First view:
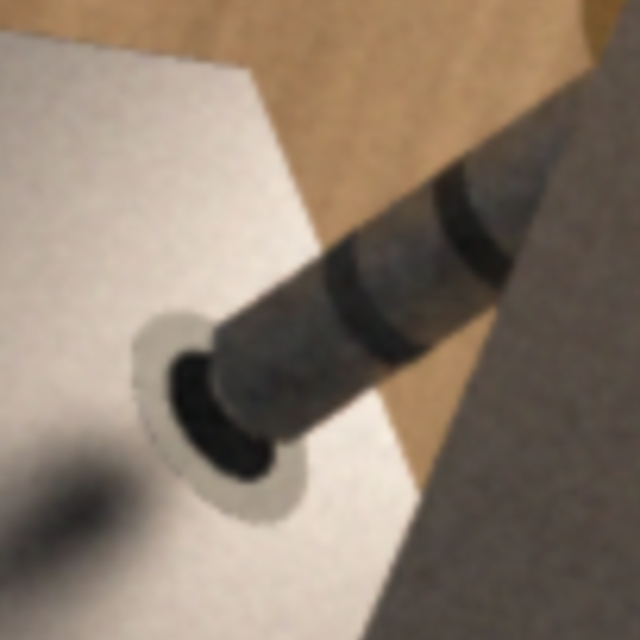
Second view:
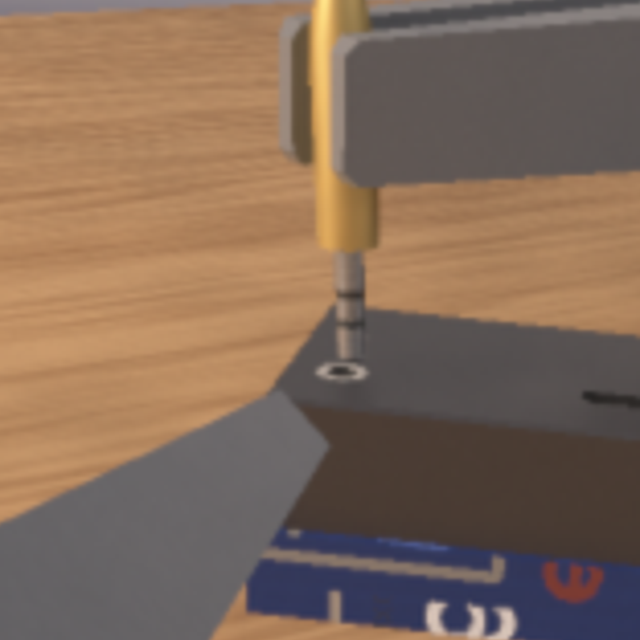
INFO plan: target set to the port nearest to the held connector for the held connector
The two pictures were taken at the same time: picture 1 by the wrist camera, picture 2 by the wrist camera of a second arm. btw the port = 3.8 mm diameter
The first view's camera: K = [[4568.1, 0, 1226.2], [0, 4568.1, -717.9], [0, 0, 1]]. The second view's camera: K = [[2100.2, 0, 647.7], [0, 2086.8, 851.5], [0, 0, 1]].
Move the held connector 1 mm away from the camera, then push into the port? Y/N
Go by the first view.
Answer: Yes. It's already straight, so go ahead.

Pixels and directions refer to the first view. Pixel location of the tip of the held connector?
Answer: (243, 392)

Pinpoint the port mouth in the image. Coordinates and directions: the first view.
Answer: (220, 416)

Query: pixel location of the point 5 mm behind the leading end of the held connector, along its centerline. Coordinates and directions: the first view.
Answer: (397, 286)

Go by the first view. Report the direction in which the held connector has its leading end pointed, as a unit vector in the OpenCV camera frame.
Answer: [-0.79, 0.57, 0.22]

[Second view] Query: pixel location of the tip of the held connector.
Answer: (352, 358)

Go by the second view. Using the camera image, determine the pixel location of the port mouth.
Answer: (342, 372)

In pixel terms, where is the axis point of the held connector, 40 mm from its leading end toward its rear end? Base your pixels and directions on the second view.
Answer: (340, 12)

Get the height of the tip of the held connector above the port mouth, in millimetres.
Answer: 2 mm

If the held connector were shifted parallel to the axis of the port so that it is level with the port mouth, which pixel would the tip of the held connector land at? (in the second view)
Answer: (352, 372)

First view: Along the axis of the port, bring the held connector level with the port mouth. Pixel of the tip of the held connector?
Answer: (195, 428)

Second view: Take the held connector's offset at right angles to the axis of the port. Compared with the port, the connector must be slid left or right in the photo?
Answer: Left

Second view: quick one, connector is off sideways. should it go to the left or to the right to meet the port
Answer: to the left
